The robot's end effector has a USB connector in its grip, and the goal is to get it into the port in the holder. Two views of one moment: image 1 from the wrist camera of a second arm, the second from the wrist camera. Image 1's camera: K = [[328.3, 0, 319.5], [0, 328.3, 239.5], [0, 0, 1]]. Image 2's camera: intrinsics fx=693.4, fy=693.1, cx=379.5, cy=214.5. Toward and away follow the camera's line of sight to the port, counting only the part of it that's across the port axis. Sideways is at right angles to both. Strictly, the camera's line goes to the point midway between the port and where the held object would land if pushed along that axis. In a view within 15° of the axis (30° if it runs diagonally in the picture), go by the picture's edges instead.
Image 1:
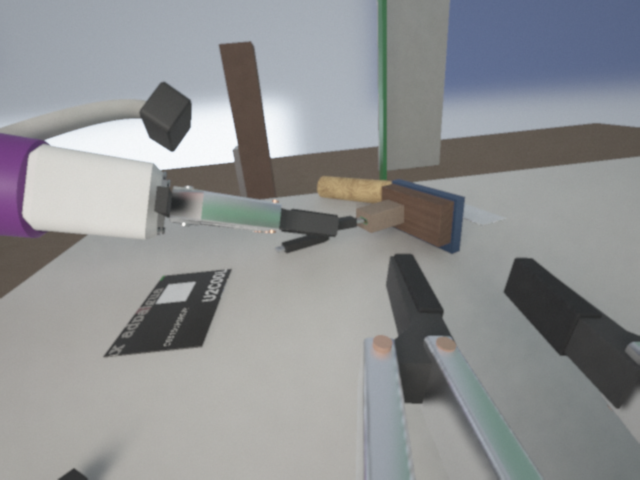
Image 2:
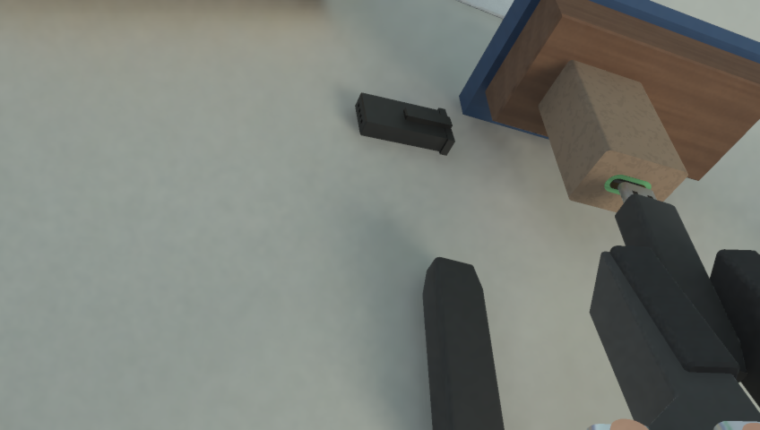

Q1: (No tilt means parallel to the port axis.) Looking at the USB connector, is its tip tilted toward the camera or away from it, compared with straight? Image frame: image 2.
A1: away
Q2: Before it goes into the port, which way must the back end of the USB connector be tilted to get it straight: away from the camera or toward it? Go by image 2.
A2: The back end must be tilted 7° away from the camera.
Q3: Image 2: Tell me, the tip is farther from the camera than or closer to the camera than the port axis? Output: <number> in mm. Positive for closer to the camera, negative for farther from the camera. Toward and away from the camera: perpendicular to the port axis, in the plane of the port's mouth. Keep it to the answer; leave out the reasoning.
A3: 0.5
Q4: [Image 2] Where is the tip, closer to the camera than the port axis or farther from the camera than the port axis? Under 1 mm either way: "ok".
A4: ok
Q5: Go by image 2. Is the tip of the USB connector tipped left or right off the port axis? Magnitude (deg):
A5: 0 degrees
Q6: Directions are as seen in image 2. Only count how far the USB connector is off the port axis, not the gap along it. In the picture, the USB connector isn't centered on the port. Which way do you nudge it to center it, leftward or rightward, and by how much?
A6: Leftward, 1.1 mm
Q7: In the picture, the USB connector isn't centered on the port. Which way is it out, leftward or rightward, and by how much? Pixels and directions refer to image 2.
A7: Rightward, 1.1 mm
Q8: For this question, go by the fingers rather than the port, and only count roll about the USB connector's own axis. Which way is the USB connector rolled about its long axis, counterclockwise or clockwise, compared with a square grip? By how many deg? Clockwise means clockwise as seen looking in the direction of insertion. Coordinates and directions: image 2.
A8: clockwise, 17 degrees
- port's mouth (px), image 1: (363, 220)
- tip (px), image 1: (361, 219)
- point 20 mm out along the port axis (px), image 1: (342, 227)
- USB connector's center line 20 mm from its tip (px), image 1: (339, 223)
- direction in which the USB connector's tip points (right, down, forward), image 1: [0.92, -0.17, 0.35]
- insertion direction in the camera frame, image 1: [0.87, -0.27, 0.40]
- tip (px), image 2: (635, 189)
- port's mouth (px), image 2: (627, 186)
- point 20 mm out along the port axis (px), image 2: (658, 257)
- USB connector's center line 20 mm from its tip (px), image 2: (663, 255)
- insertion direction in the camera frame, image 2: [-0.05, -0.73, 0.68]
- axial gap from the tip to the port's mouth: 2.0 mm
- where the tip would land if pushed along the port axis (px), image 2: (632, 183)
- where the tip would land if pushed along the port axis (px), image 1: (363, 219)
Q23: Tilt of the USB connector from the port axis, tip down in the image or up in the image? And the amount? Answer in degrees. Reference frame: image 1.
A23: down, 6 degrees
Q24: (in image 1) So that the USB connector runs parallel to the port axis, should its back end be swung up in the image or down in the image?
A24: down
